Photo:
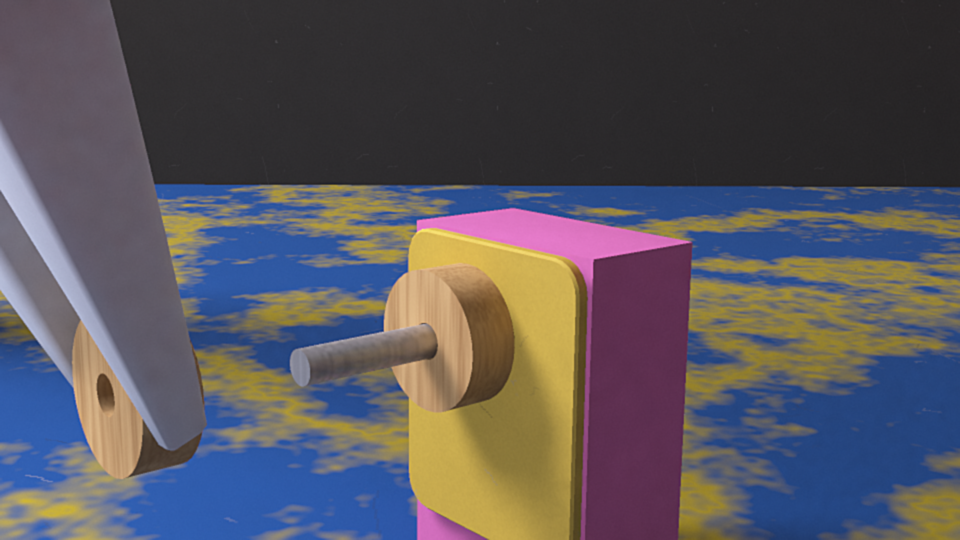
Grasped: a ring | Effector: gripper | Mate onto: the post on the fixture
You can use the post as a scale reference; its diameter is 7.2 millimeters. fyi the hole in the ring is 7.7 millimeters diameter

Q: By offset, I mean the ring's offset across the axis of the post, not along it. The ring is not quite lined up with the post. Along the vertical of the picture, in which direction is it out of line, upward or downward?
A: Upward

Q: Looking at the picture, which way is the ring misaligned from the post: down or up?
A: Up

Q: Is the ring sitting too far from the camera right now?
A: Yes

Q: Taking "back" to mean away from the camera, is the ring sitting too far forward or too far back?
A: too far back
